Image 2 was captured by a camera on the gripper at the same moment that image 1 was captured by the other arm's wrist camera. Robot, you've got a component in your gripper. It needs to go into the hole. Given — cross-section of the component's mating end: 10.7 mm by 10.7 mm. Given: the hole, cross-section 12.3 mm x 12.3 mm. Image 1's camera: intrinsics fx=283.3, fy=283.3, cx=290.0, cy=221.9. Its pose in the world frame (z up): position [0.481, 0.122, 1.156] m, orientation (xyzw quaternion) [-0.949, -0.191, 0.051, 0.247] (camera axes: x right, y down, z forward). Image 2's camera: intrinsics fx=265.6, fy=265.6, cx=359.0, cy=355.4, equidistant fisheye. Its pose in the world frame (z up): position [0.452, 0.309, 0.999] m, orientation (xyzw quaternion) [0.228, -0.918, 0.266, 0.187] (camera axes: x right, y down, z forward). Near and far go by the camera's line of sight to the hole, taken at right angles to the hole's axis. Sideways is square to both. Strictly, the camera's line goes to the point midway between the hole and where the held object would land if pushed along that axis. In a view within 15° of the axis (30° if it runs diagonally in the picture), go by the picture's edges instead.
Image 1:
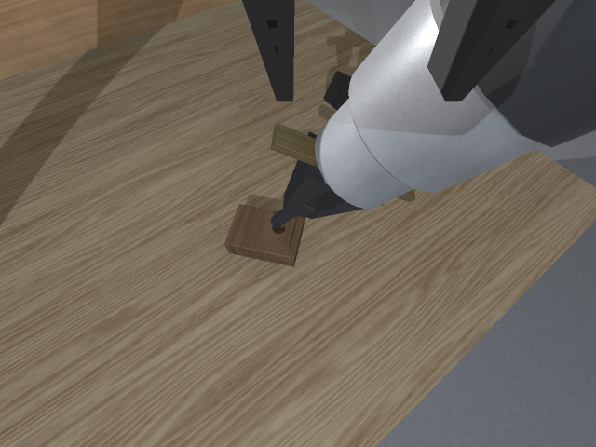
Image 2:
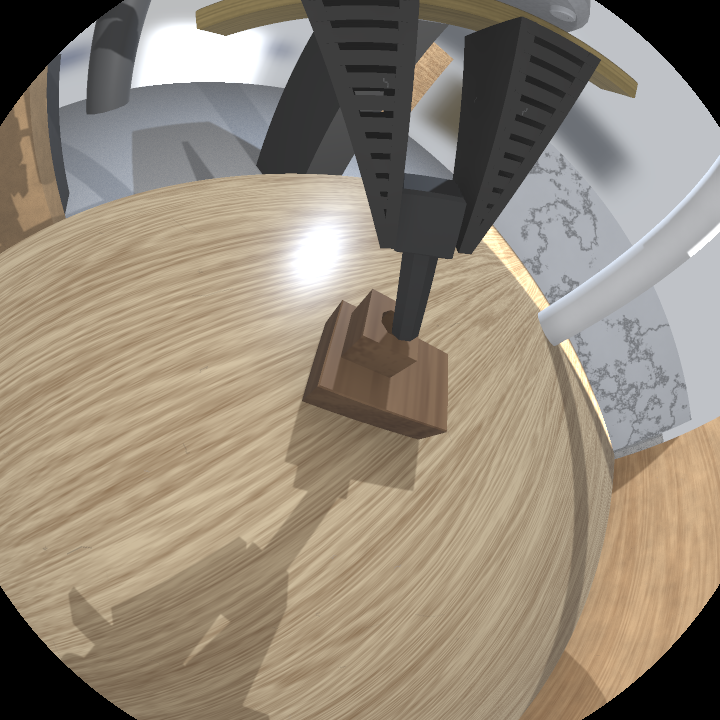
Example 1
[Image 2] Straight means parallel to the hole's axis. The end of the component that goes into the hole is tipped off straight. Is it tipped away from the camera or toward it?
away

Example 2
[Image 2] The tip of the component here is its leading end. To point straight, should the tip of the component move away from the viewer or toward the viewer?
toward

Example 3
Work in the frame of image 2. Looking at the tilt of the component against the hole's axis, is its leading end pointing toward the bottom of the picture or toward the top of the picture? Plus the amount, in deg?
Down, 25°

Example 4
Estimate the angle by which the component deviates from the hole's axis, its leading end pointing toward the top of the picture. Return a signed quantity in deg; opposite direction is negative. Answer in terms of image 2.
-25
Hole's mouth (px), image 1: (279,227)
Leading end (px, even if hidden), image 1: (275,222)
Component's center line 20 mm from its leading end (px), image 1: (285,215)
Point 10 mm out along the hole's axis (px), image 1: (278,222)
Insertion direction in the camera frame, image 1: [0.00, 0.49, 0.87]
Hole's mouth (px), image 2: (394,323)
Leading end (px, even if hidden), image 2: (405,331)
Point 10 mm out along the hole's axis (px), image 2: (408,311)
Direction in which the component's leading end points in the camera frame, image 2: [0.00, 0.56, 0.83]
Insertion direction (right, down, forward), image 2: [-0.46, 0.40, 0.79]
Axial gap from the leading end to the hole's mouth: 2.5 mm
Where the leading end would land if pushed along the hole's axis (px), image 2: (401,334)
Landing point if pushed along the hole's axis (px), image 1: (275,223)

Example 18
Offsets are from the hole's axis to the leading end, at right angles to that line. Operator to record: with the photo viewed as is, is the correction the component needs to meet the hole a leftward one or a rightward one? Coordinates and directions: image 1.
Rightward

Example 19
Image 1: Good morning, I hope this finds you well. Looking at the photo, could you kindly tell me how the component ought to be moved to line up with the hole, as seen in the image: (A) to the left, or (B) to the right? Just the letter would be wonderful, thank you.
B
